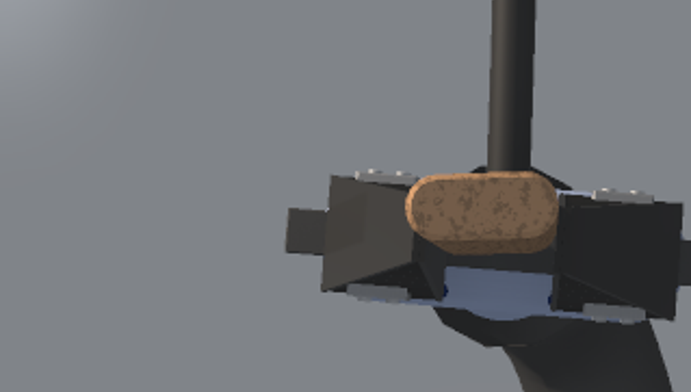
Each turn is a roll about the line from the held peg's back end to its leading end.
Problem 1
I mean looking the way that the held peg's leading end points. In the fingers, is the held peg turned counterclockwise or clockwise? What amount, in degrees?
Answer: 6° clockwise
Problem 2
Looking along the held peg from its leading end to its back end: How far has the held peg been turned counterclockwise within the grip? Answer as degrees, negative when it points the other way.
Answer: 6
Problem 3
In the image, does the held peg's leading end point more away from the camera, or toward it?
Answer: Toward
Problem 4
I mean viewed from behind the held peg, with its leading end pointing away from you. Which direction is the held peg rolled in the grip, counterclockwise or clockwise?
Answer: Clockwise
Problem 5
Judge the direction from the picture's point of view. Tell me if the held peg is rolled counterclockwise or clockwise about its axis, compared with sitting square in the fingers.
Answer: Counterclockwise
